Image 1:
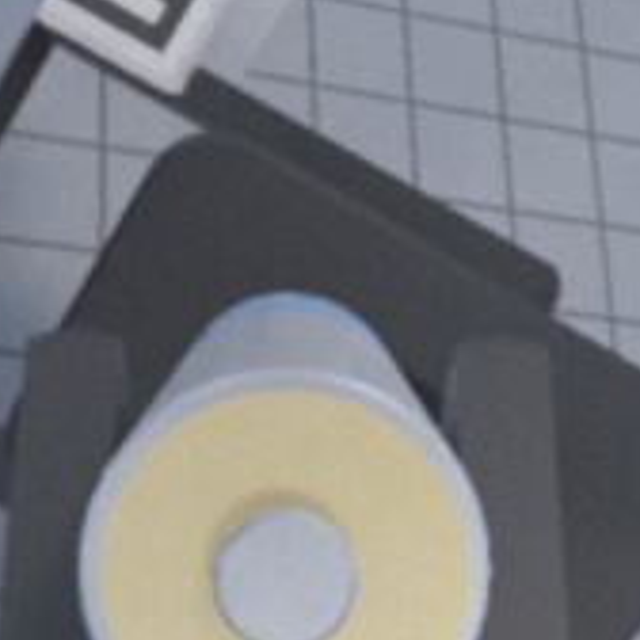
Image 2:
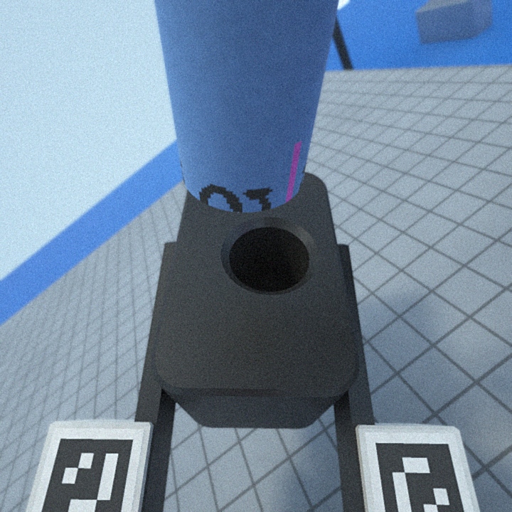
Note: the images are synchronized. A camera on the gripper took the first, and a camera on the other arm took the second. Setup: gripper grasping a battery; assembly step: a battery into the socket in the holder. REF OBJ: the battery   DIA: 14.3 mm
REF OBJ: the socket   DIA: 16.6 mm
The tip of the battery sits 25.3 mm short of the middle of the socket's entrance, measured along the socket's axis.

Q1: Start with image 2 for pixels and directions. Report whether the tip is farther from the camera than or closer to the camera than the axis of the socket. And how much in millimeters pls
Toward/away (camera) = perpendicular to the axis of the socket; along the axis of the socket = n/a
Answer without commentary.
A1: Closer, 7.5 mm

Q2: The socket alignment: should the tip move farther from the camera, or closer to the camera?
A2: Farther

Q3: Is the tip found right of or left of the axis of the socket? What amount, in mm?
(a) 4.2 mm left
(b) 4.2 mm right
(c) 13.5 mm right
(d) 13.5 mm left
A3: a

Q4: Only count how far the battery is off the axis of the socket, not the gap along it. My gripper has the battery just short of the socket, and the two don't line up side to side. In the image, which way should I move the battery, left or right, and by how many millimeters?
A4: Right, 4.2 mm

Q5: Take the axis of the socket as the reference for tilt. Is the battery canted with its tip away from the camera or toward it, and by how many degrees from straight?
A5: Tip toward the camera, 3°

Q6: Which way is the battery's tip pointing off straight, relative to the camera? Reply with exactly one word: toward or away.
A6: toward

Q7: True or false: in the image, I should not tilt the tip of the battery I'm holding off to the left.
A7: True

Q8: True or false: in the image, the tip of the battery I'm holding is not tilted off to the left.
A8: False
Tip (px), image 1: [287, 402]
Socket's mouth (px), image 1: [351, 479]
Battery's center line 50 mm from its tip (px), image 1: [284, 574]
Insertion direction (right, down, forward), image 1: [0.00, -0.03, 1.00]
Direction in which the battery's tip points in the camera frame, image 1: [-0.03, -0.10, 0.99]
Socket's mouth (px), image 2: [269, 252]
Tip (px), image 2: [243, 174]
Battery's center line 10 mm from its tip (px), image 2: [245, 85]
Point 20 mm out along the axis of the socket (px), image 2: [275, 171]
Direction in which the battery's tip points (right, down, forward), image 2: [-0.05, 0.64, 0.77]
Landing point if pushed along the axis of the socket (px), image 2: [247, 283]
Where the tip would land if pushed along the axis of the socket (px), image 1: [298, 386]

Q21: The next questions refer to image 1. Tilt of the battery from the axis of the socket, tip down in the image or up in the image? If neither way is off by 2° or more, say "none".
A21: Up
